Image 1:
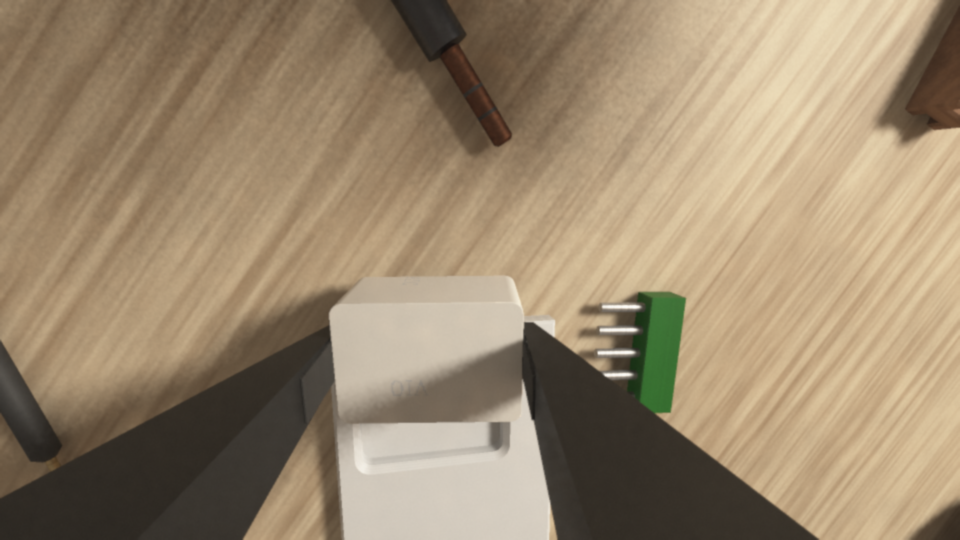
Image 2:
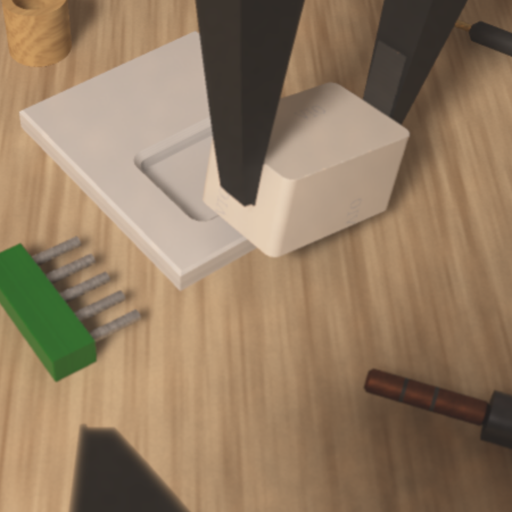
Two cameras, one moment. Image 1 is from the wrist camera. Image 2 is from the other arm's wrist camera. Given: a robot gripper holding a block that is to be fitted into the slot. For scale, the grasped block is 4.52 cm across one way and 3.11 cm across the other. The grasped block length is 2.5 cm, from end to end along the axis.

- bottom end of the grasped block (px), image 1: (436, 327)
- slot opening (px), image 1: (433, 416)
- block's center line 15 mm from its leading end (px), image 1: (432, 348)
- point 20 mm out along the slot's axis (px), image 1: (439, 452)
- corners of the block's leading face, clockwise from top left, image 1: (355, 277), (514, 275), (513, 375), (363, 377)
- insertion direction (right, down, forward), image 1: [-0.18, -0.18, 0.97]
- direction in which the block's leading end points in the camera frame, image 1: [-0.01, -0.24, 0.97]
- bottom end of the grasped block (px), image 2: (295, 203)
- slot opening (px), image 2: (228, 156)
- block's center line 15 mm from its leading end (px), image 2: (305, 158)
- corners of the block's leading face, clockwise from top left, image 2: (198, 198), (315, 153), (391, 208), (271, 260)
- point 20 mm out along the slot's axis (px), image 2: (231, 104)
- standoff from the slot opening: 5.7 mm
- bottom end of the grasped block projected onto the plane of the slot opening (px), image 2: (293, 217)
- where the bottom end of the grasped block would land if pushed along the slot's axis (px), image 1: (435, 322)

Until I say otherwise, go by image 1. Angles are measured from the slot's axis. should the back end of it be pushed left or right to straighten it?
right

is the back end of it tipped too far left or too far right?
left

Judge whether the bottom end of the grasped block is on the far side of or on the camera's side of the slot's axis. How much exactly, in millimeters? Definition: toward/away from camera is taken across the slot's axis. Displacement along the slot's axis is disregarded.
30.3 mm to the camera's side

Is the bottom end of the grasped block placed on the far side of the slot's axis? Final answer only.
no

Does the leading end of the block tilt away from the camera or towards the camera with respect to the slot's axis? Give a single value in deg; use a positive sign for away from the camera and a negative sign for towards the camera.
-2

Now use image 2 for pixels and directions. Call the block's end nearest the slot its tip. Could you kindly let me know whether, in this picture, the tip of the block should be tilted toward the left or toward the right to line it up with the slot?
The tip should be tilted toward the right.
